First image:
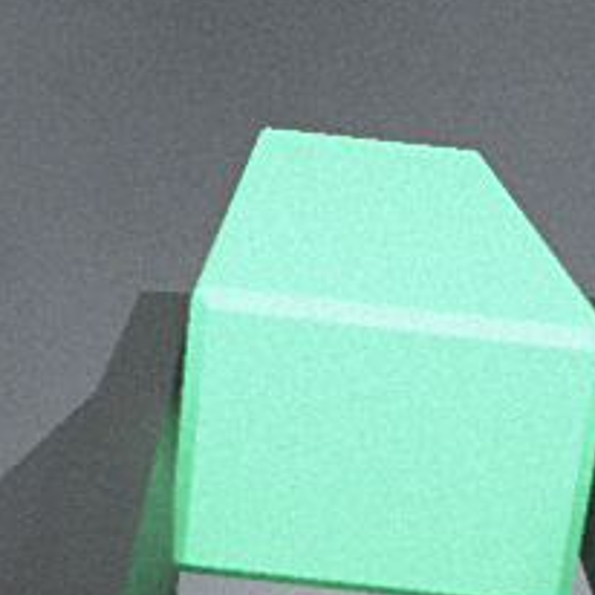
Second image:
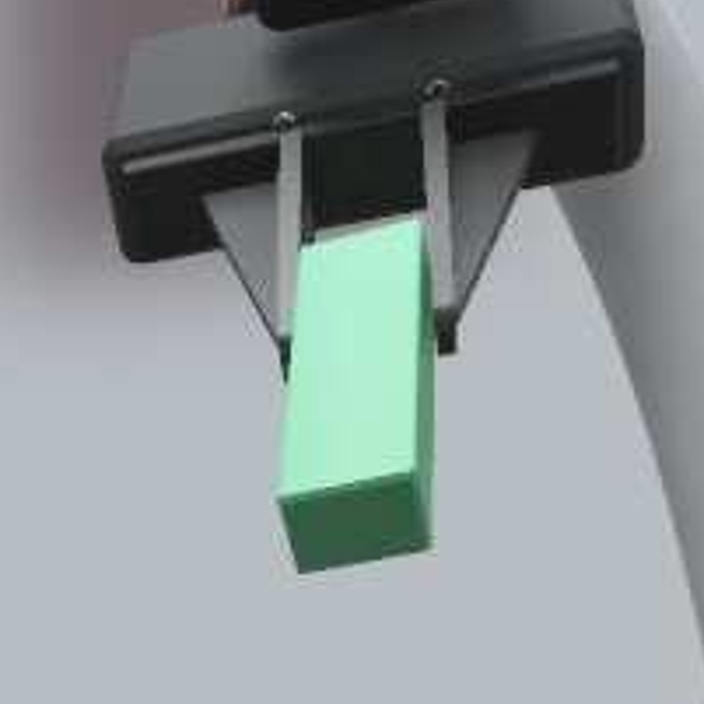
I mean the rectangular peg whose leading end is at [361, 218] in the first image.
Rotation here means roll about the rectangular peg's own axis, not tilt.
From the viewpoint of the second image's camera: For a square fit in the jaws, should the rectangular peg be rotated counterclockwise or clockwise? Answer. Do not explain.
Clockwise

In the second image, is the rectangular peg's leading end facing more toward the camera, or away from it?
Toward

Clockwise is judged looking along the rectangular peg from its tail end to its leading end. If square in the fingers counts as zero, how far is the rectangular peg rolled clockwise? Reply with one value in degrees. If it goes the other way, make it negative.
+5

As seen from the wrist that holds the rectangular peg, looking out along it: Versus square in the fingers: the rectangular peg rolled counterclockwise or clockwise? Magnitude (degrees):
5 degrees clockwise

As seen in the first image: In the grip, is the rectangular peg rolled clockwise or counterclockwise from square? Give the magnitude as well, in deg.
5 degrees clockwise
